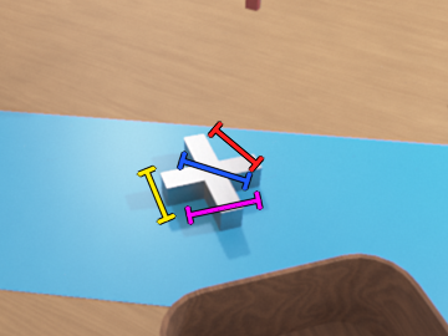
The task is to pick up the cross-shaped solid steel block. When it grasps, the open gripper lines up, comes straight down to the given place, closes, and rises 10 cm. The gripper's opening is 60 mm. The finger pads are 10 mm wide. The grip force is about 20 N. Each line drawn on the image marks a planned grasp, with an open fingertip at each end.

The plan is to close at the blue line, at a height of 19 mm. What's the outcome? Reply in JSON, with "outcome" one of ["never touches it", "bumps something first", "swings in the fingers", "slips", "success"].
{"outcome": "success"}
